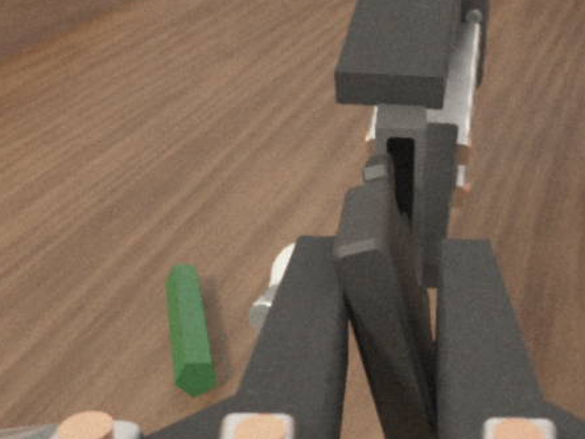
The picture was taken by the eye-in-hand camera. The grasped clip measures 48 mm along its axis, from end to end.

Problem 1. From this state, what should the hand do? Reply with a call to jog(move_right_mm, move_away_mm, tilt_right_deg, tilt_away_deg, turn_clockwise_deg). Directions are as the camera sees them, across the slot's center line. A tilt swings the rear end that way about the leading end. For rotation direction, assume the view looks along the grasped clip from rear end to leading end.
jog(-0.1, 0.1, 1, 1, 16)

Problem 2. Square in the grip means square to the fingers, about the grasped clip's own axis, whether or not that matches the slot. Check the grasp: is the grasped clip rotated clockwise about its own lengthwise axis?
No
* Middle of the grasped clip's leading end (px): [399, 230]
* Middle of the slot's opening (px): [398, 224]
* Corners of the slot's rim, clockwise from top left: [386, 136], [415, 137], [410, 307], [382, 307]
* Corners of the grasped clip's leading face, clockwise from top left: [366, 157], [390, 152], [430, 300], [407, 305]
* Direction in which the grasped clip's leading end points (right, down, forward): [0.00, -0.28, 0.96]
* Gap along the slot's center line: 3 mm
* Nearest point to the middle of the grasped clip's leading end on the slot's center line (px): [398, 231]
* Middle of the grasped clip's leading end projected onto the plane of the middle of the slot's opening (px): [399, 224]
